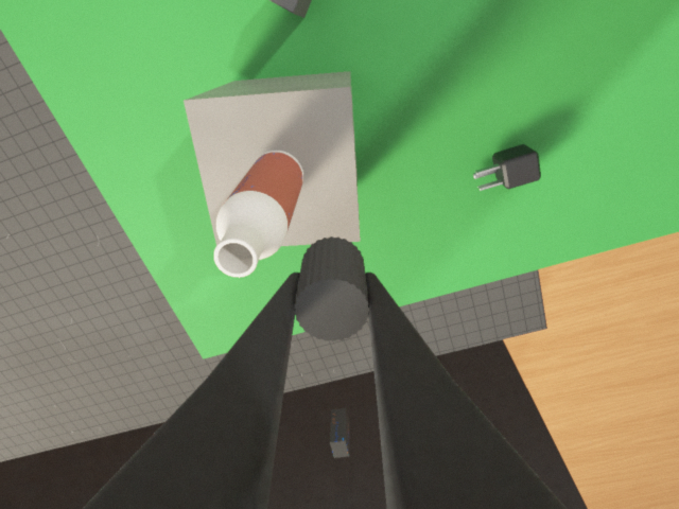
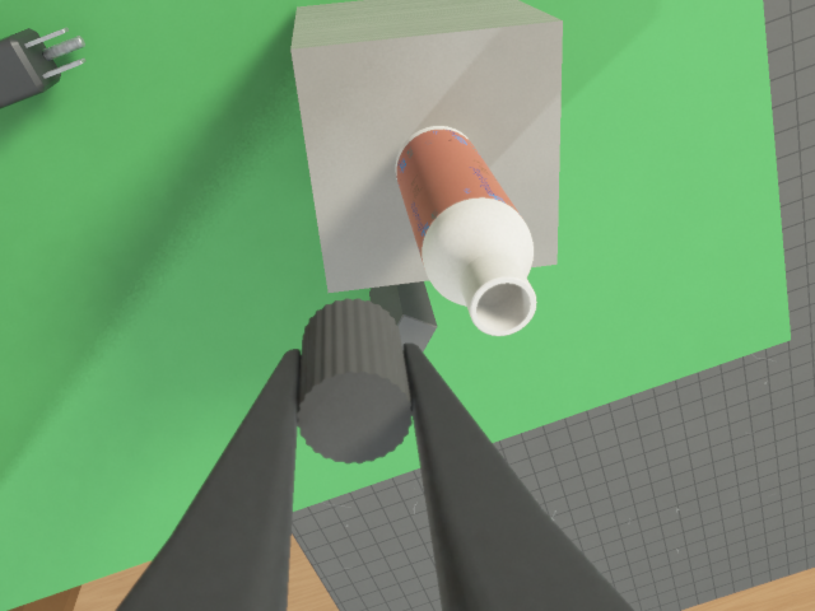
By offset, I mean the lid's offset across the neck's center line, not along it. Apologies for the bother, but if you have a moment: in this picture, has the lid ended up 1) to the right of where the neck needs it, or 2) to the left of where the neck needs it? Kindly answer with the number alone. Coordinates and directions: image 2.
2
